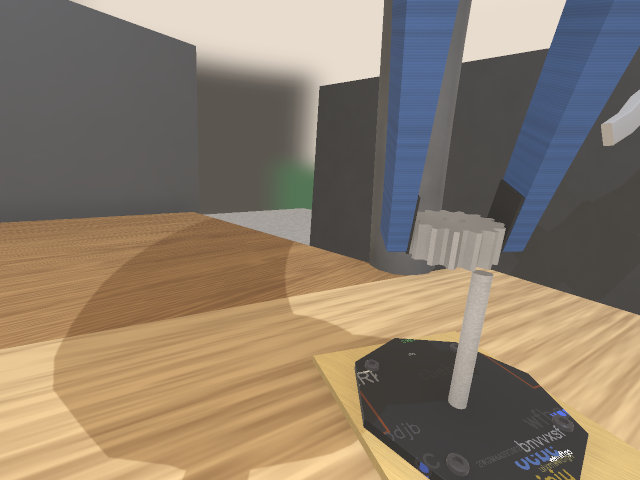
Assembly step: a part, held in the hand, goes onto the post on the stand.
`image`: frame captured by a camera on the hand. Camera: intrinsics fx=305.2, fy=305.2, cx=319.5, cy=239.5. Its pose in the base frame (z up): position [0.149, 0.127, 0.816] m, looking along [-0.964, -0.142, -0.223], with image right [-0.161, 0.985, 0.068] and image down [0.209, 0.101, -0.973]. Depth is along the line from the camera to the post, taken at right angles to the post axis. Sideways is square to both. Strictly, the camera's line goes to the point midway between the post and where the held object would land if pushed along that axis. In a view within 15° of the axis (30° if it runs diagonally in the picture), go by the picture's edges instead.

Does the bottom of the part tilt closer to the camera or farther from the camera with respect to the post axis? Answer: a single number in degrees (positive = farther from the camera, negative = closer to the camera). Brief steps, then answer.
If it were straight, the part would be seen about 77° from end-on
It's seen about 71° from end-on
Its tail end leans 77 - 71 = 6° closer to the camera, so its bottom points farther from the camera
Answer: 6
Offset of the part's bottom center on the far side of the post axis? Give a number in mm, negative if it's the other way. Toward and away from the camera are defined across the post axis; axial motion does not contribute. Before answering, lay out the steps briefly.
Bottom at [448, 253], post at [482, 272]
Gap along the axis ≈ 6.5 mm
Pushed straight on, it lands at [445, 271]
Its miss has a component of 5.1 px closer to the camera
Scale that way ≈ 0.75 px/mm
Offset = 5.1 / 0.75 = 6.8 mm
Answer: -6.8
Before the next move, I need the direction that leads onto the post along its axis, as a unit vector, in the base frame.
[0.00, 0.00, -1.00]
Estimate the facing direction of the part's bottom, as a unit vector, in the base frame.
[-0.10, 0.03, -0.99]
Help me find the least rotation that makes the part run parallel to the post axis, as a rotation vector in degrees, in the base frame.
[-2, -6, 0]
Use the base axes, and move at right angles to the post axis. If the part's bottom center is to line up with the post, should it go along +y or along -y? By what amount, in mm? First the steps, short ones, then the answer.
Move right ≈ 11.6 mm, along [0.31, 0.95, 0.00]
Move farther from the camera ≈ 6.8 mm, along [-0.95, 0.31, 0.00]
y: 11.6 × 0.95 + 6.8 × 0.31 = 13.1 mm
Answer: +y, 13.1 mm
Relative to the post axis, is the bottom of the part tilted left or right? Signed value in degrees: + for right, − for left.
0
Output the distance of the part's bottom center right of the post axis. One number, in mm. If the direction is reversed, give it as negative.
-11.6
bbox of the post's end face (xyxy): [472, 269, 493, 276]
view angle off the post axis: 75°
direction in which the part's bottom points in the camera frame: [-0.02, 0.95, 0.32]
